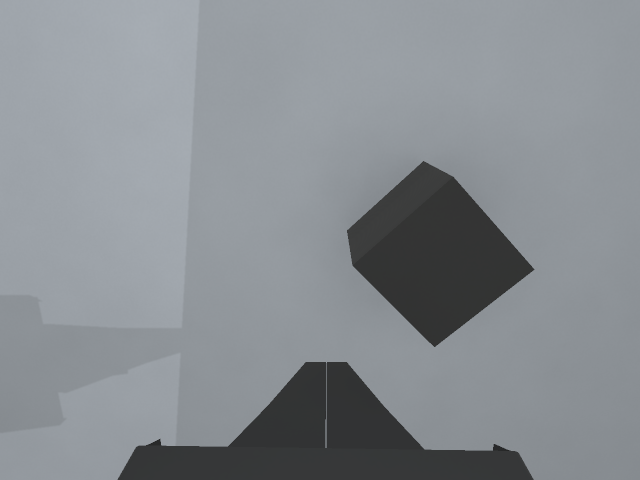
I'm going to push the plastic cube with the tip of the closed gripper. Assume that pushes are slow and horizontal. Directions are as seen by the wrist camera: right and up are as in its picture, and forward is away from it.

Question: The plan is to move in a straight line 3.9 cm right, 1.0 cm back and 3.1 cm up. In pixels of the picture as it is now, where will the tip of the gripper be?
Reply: [452, 276]

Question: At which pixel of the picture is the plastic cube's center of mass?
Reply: [428, 247]

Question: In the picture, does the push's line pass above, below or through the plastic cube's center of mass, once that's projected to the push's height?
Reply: Below it

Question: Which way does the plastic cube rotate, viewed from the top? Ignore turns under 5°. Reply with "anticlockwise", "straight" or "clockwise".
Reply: anticlockwise

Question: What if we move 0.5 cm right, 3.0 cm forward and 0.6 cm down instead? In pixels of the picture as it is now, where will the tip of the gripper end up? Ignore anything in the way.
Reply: [336, 359]

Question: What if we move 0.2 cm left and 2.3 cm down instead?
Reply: [319, 435]

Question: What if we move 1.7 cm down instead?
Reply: [326, 417]
